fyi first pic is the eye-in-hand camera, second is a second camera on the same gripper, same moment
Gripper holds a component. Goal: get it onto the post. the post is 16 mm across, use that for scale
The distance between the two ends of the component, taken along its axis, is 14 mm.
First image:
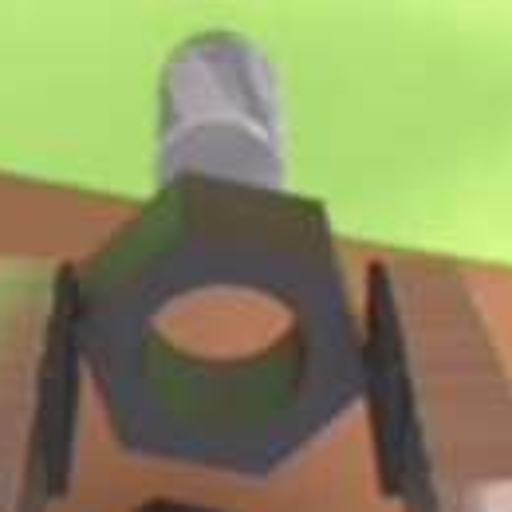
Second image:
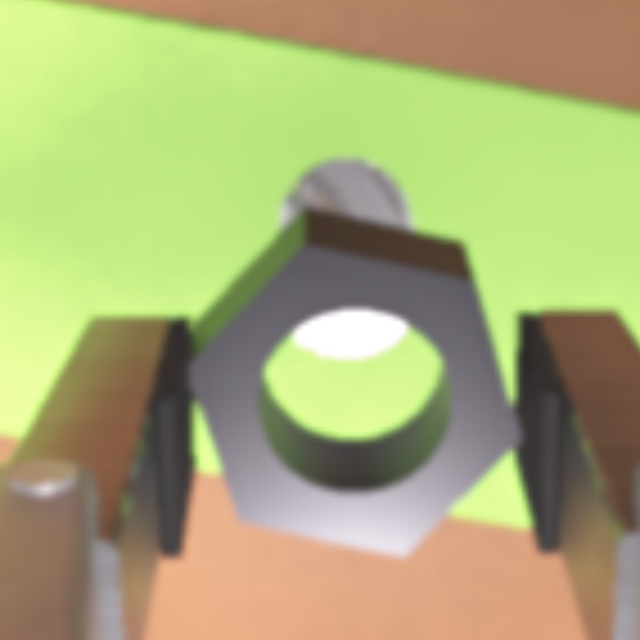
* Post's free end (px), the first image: [217, 176]
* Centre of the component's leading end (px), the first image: [221, 291]
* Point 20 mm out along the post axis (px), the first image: [219, 256]
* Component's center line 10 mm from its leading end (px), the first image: [222, 340]
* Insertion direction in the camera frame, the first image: [0.00, -0.25, 0.97]
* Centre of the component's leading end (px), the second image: [352, 354]
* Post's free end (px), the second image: [350, 289]
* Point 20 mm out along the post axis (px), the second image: [353, 349]
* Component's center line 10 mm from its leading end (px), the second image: [354, 390]
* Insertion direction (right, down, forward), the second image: [0.00, -0.28, 0.96]
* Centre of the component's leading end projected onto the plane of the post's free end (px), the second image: [347, 277]
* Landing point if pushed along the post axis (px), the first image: [219, 186]
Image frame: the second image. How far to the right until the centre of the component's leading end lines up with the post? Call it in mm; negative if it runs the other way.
+0.2
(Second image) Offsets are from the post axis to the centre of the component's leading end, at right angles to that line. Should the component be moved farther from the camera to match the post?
Yes
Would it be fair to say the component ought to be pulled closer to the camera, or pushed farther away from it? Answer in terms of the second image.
pushed
